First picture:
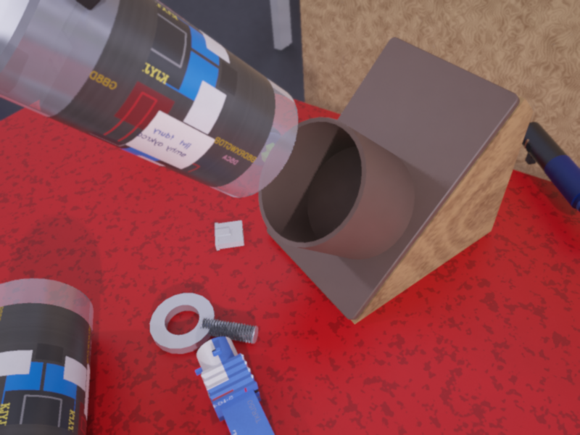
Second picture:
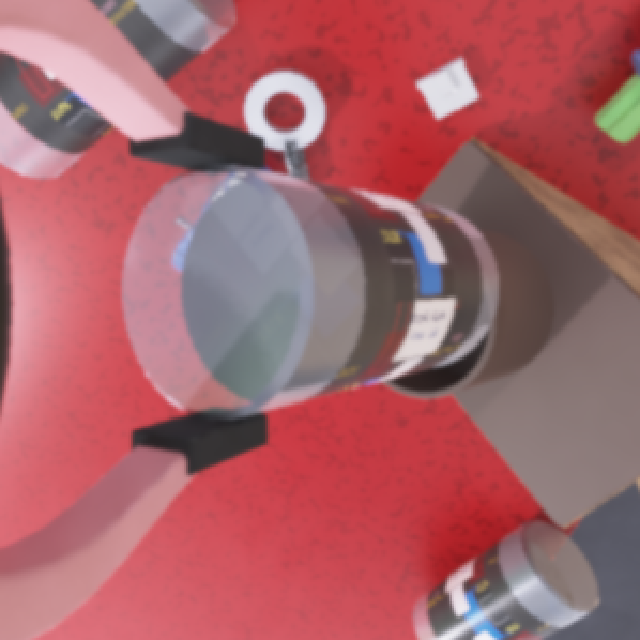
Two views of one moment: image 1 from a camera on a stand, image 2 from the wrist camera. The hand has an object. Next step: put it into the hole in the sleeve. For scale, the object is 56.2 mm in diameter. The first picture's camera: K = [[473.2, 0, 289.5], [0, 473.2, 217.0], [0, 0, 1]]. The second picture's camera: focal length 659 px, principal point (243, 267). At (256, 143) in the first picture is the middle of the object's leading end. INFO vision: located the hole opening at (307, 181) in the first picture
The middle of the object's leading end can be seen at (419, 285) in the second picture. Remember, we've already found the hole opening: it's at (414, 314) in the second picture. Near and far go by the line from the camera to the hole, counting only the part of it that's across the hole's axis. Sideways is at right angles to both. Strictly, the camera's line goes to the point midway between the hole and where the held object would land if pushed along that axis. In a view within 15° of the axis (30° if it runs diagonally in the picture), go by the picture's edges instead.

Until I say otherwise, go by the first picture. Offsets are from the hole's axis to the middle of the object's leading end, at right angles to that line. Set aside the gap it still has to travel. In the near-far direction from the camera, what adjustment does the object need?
Move it nearer the camera.
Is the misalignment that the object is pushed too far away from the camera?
Yes
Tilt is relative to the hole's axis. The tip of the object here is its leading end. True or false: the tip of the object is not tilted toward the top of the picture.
True
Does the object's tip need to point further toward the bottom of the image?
No
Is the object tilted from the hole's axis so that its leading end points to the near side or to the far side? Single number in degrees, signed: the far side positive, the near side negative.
-6
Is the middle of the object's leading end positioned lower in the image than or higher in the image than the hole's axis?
Higher
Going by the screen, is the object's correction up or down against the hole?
The correction is down on the screen.
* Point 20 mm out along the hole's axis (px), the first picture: (281, 171)
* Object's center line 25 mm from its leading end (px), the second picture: (385, 286)
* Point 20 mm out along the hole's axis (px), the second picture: (385, 318)
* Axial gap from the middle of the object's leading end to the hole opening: 23.1 mm
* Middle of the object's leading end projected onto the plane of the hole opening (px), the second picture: (452, 282)
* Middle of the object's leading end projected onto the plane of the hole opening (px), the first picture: (286, 157)
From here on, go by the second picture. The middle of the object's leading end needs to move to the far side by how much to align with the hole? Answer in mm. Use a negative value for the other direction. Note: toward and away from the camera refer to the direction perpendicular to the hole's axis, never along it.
18.2
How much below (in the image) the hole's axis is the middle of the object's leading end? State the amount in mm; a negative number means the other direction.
-10.1
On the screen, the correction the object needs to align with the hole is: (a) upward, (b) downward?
(b) downward
